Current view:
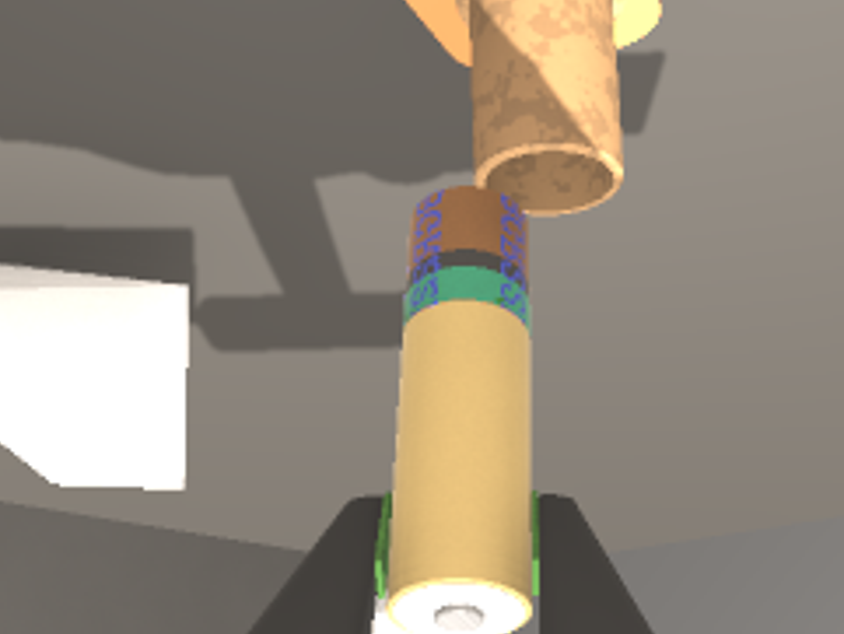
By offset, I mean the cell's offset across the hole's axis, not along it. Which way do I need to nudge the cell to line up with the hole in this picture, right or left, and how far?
Right, 12.2 mm
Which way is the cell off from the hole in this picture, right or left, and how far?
Left, 12.2 mm
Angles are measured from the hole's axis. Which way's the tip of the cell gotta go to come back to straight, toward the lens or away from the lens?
Toward
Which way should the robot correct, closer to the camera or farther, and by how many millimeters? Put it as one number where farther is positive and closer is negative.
-8.5 mm
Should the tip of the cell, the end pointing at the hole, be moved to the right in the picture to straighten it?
No
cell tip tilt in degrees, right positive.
2
